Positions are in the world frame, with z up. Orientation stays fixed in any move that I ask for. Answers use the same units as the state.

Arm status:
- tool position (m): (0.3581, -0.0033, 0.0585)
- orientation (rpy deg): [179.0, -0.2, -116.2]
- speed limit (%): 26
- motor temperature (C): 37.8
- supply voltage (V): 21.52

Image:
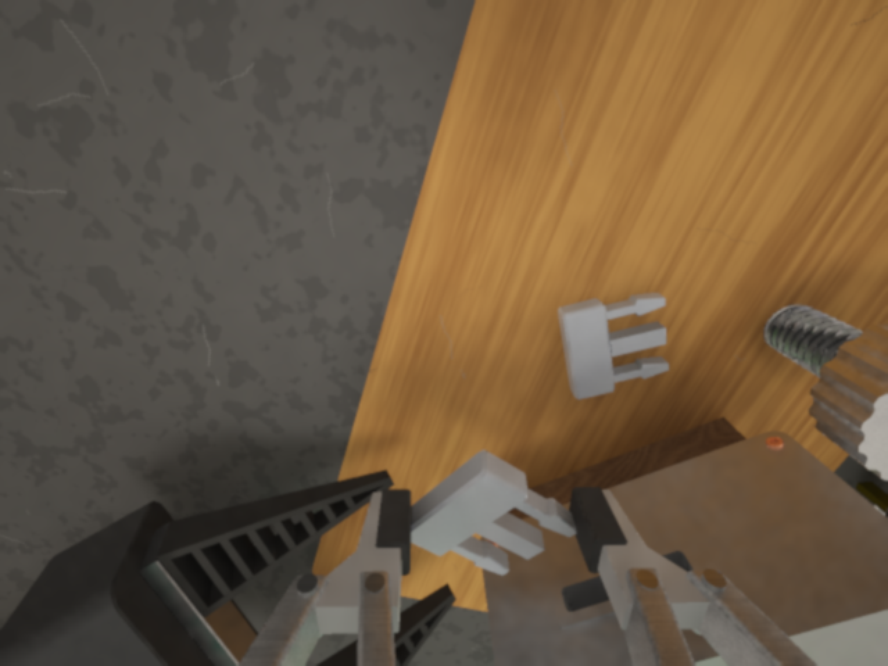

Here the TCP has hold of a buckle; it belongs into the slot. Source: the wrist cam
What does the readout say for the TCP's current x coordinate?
0.3581

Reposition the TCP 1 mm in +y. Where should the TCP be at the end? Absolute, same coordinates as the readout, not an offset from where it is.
(0.3581, -0.0023, 0.0585)

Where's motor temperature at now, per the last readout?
37.8 C
